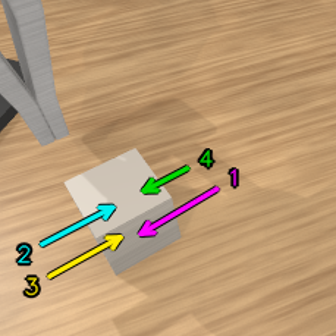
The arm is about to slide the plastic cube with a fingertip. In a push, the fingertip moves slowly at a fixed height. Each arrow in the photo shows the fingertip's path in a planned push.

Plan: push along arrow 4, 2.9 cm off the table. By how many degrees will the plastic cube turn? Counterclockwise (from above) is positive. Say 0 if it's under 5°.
0
